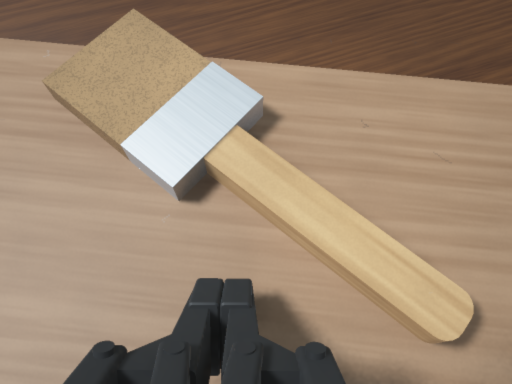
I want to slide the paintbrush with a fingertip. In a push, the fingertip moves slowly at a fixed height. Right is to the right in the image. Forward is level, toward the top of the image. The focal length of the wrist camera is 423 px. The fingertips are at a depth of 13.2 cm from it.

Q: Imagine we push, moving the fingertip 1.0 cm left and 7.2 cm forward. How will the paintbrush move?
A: It slides along with almost no turn.
